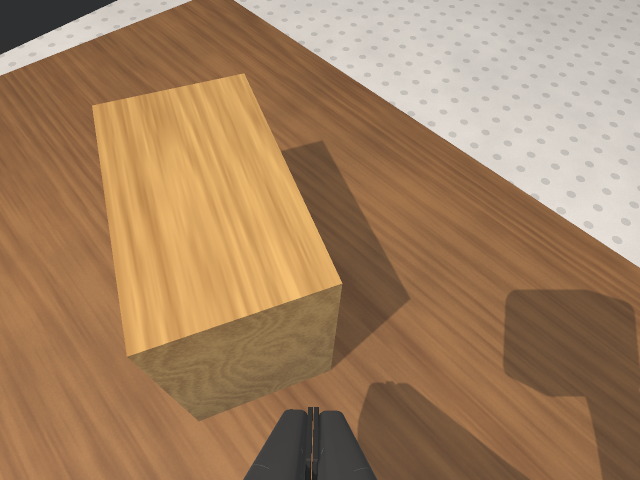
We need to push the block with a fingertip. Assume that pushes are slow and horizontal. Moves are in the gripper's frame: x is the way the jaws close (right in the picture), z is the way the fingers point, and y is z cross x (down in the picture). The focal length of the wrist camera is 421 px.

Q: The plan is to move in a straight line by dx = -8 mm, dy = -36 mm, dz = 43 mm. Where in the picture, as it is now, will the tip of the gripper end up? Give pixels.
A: (293, 252)

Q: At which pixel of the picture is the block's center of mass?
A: (221, 249)

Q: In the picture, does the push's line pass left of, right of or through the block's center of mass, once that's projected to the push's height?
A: Right of it

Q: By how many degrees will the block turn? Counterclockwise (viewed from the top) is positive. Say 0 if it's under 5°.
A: 14

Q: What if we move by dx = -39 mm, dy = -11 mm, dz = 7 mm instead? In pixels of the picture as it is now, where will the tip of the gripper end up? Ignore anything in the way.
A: (170, 377)

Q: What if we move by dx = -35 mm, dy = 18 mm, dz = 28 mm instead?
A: (210, 416)

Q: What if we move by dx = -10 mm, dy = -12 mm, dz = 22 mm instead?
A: (284, 348)

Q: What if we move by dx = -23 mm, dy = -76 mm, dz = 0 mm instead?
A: (214, 132)

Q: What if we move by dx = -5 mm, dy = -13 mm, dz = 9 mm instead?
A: (295, 371)

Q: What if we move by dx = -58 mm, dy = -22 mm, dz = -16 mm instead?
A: (41, 394)

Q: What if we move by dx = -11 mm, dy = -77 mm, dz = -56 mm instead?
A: (193, 158)
